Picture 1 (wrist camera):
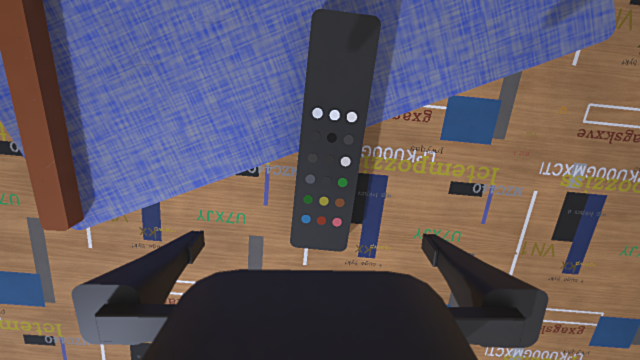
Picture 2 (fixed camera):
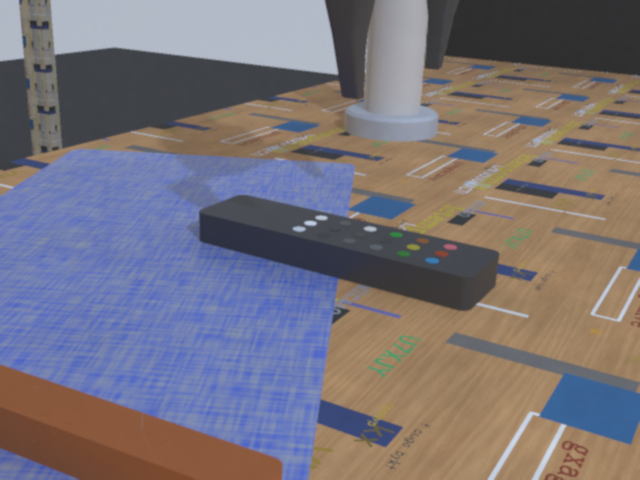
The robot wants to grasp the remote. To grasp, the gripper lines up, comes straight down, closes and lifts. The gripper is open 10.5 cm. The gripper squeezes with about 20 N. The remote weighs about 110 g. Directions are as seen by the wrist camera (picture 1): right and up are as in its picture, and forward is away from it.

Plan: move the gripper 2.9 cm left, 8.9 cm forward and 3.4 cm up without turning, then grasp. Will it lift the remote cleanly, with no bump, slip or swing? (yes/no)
no

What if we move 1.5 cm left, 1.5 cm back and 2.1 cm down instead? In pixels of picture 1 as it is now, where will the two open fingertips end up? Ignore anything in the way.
(158, 291) and (399, 293)

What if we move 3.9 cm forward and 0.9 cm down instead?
(227, 240) and (401, 242)

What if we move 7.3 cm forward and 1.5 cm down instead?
(241, 240) and (389, 242)

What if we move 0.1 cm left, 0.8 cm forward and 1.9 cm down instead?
(207, 271) and (413, 274)

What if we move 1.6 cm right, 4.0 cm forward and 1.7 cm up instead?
(254, 197) and (426, 200)

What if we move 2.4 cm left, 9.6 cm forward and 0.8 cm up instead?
(217, 204) and (352, 206)

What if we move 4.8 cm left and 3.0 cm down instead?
(104, 300) and (323, 302)

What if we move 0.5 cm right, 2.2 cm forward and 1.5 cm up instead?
(228, 203) and (419, 206)
